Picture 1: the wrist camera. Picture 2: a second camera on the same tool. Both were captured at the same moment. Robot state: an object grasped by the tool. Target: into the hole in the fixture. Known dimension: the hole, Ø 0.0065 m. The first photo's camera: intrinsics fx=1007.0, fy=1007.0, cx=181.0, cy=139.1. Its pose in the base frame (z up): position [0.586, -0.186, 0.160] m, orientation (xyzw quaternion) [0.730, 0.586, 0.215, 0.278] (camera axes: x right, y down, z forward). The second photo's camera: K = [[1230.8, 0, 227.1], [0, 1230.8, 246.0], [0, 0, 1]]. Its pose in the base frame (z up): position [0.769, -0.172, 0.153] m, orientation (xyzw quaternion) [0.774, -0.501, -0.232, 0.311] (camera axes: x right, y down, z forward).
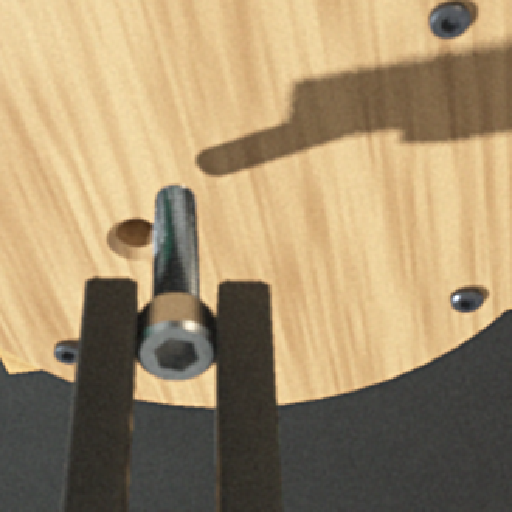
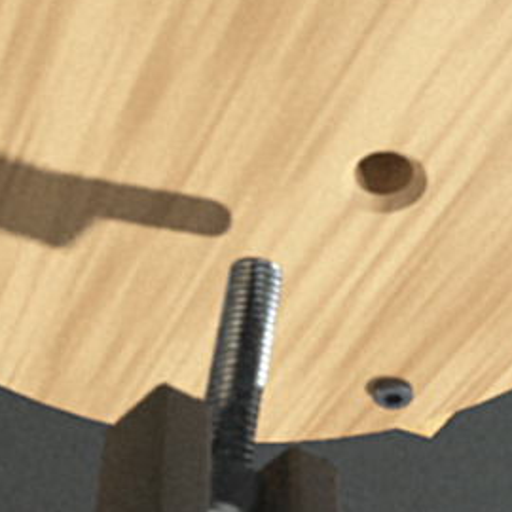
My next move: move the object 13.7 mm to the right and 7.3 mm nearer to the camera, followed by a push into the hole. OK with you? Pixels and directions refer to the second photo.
Not yet. Swing the object's rear end 6.9° to the right and 6.7° nearer to the camera, pivoting on its tip. Then make that move, and slide it straight in.
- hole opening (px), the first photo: (136, 239)
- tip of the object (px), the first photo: (175, 200)
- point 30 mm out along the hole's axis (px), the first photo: (126, 410)
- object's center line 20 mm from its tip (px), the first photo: (175, 295)
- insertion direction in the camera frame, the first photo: [0.01, -0.66, 0.75]
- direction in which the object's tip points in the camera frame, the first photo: [-0.01, -0.52, 0.85]
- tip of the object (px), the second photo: (256, 271)
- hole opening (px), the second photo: (383, 182)
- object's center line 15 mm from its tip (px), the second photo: (234, 390)
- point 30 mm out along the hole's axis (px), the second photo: (397, 409)
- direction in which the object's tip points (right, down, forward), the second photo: [0.16, -0.79, 0.60]
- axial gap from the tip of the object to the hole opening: 6.0 mm
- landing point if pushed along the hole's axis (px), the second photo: (257, 232)
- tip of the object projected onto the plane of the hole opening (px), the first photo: (176, 170)
